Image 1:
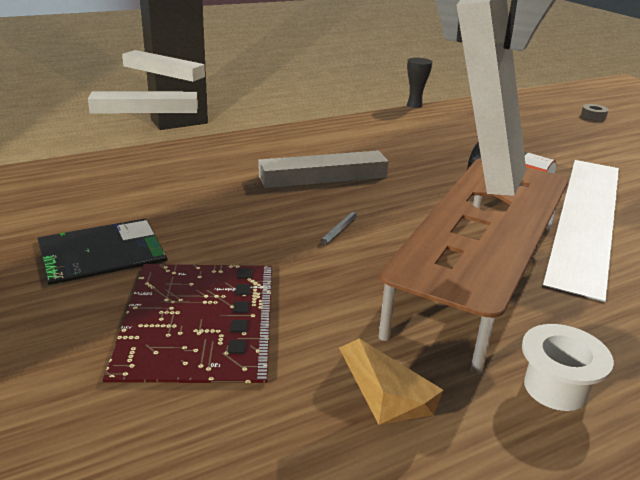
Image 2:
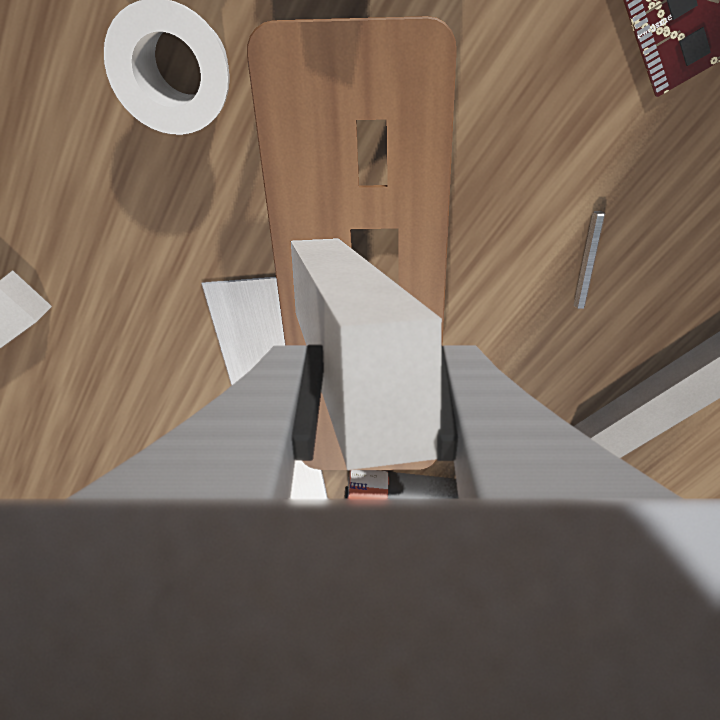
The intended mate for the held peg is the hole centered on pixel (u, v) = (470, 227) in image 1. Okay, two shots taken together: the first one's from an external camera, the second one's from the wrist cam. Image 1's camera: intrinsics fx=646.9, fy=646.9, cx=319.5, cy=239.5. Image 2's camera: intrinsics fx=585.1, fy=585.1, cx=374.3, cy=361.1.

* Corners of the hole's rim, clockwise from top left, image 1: (463, 214), (491, 222), (479, 240), (449, 232)
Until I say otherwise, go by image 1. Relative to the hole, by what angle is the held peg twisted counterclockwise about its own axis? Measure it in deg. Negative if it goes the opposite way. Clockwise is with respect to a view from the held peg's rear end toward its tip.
-1
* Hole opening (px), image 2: (375, 261)
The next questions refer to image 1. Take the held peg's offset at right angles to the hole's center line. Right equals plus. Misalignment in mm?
11.7 mm
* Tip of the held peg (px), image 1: (506, 182)
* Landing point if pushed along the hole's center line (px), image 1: (493, 244)
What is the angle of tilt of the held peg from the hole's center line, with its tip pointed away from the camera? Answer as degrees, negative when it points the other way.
13
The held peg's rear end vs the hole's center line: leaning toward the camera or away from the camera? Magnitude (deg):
Toward, 13°
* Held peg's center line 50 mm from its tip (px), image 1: (492, 77)
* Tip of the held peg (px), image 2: (316, 276)
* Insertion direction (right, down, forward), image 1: [-0.04, 0.86, 0.51]
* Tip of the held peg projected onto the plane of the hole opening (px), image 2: (327, 229)
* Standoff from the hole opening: 31.6 mm
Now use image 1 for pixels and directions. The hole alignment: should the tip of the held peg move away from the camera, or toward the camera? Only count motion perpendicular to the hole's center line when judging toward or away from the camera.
Away
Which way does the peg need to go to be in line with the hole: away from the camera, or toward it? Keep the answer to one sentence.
It needs to go away from the camera.
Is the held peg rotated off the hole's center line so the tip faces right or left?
Right
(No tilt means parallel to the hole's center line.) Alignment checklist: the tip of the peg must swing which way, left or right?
left
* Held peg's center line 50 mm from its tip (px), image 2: (348, 325)
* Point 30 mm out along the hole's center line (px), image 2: (372, 308)
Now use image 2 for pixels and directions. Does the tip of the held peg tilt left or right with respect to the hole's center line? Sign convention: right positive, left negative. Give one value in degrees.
-10
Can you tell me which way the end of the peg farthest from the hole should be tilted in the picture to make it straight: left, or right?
Left
